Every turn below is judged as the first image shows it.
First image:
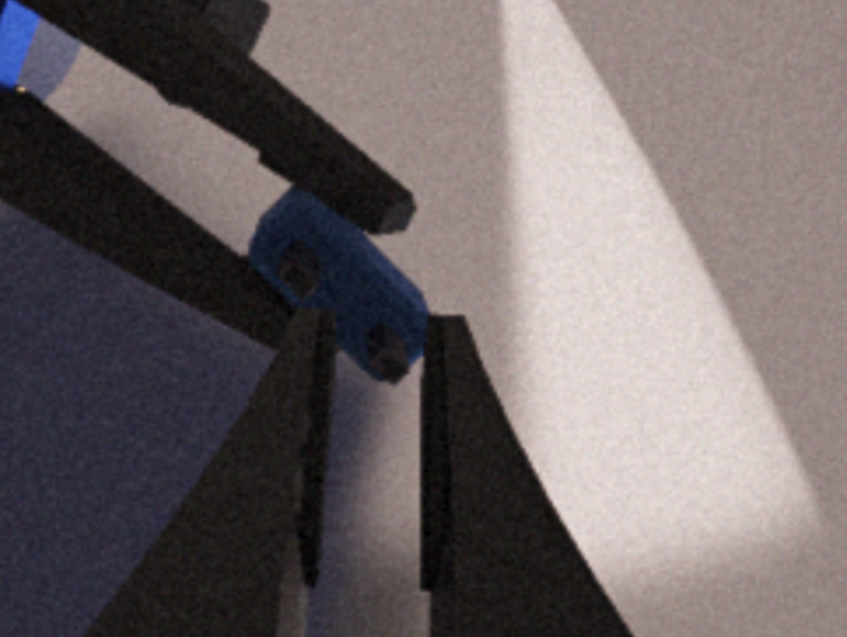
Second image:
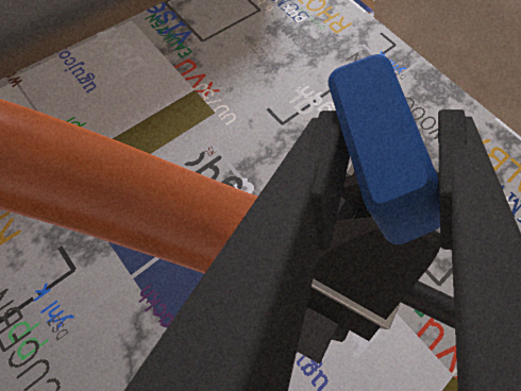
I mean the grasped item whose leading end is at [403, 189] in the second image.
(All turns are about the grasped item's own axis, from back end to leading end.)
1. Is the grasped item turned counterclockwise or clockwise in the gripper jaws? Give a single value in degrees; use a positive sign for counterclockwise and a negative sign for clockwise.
-21
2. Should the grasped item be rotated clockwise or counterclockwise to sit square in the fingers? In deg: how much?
counterclockwise, 21 deg
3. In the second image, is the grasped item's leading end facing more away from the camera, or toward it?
away
